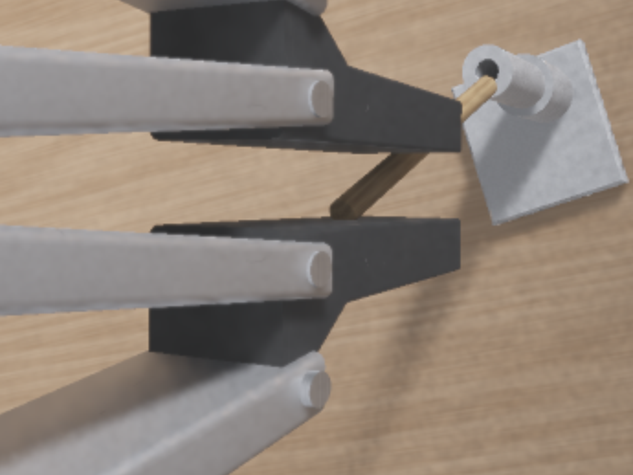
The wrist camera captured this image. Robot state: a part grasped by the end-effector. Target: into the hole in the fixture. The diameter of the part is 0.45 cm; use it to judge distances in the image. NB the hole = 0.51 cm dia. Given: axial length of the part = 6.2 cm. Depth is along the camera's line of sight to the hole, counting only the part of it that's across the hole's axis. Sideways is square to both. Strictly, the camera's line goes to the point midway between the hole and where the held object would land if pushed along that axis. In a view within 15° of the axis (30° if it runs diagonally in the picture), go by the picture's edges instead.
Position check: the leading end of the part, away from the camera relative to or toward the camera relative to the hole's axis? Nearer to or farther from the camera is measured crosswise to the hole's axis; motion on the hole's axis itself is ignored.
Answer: toward

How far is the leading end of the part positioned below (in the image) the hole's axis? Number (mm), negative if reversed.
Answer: 3.0

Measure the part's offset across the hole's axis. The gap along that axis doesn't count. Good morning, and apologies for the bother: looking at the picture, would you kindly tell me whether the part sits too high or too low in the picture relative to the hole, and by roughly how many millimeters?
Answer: Too low, by 3.0 mm

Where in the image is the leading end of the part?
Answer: [487, 86]

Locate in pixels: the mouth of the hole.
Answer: [487, 71]

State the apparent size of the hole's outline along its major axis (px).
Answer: 24 px

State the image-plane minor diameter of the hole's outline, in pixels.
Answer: 22 px

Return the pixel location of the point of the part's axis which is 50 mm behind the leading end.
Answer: [377, 182]

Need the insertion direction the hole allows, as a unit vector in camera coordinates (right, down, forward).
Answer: [0.30, -0.02, 0.96]

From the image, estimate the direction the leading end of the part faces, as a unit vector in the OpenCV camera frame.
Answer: [0.36, -0.43, 0.83]

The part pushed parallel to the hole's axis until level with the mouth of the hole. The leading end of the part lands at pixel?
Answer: [490, 87]

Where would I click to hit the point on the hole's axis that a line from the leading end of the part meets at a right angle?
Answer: [484, 70]

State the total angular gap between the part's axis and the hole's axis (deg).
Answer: 25°
